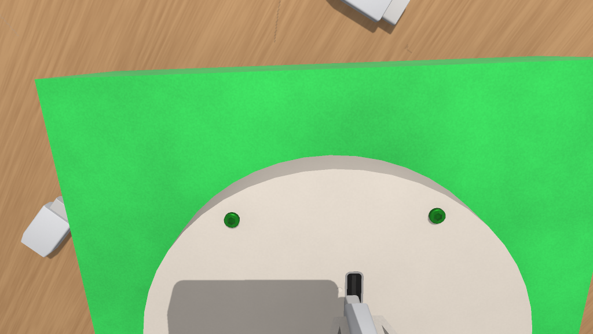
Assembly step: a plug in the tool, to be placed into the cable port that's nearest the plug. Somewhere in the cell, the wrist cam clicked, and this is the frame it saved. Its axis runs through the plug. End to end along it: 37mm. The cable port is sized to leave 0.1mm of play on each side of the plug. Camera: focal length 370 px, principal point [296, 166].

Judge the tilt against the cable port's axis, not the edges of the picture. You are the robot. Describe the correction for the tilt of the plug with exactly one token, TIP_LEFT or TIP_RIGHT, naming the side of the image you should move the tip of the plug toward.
TIP_RIGHT
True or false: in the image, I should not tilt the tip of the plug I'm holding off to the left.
True
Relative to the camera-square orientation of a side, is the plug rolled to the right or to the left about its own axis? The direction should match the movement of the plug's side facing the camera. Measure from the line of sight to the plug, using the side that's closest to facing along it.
right
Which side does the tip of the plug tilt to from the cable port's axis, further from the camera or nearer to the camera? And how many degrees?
0°
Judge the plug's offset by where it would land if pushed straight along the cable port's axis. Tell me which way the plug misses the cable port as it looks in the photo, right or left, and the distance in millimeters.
Left, 2.6 millimeters
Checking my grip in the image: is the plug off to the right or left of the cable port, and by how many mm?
Left, 2.6 mm
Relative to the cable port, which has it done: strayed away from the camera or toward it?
away
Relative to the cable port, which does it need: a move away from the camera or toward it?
toward
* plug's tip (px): [350, 311]
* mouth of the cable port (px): [354, 289]
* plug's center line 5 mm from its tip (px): [353, 321]
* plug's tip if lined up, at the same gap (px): [357, 306]
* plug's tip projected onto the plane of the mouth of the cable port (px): [347, 293]
